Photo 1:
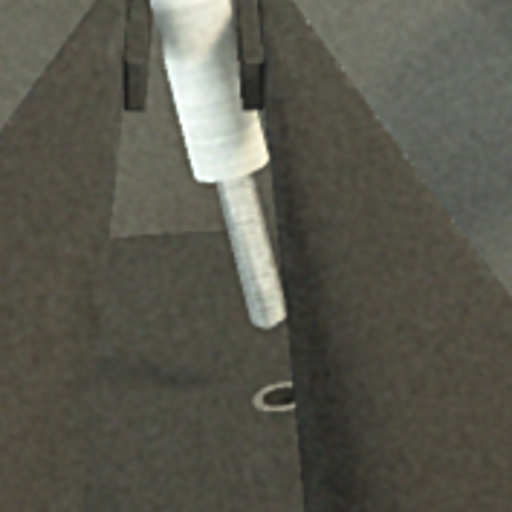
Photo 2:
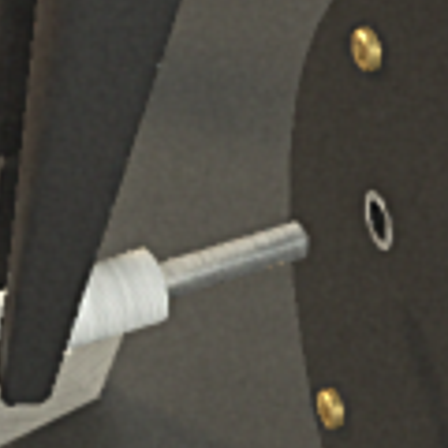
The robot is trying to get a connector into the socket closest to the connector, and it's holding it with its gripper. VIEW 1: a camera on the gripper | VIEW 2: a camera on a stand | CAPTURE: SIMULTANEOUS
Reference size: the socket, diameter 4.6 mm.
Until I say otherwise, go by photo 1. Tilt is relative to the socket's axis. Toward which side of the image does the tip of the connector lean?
Right
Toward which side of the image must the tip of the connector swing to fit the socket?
Left
